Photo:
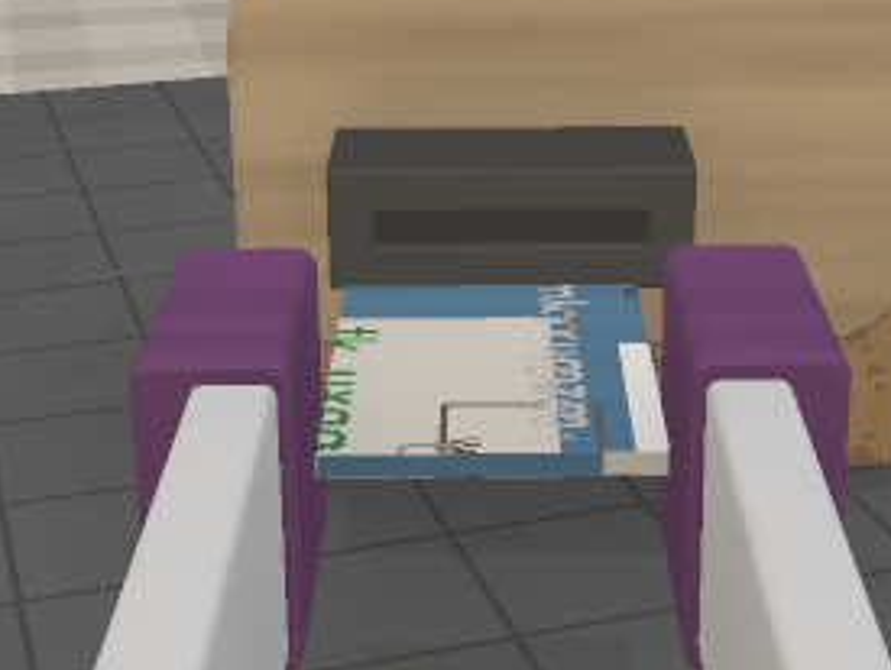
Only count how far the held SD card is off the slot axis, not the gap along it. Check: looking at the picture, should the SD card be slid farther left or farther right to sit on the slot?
Farther right
